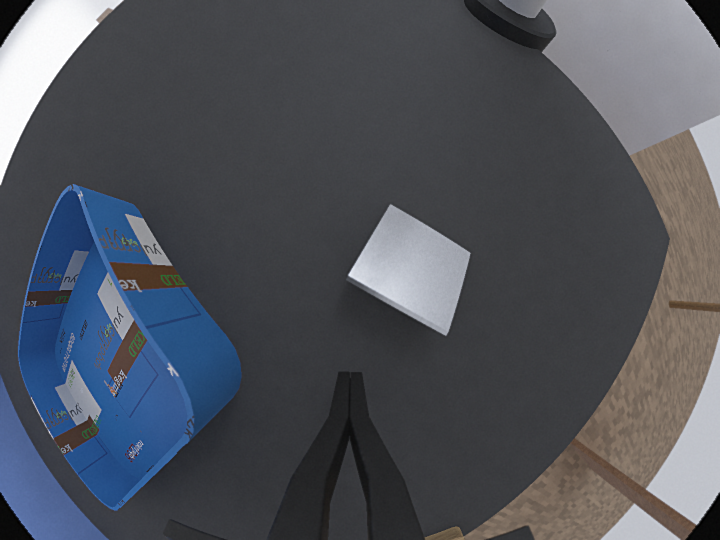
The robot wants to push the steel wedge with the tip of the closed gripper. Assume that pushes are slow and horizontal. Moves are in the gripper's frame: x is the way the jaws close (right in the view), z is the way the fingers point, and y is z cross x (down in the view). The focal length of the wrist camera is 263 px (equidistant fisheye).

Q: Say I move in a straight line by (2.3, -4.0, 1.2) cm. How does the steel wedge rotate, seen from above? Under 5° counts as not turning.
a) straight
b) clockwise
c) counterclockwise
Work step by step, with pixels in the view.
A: The push goes from (350, 384) to (402, 293).
In the view, it goes mostly up.
The center of mass is at (409, 275).
The push's line passes through the center of mass.
Pushing up, through the center of mass, slides it with almost no turn.
Answer: a
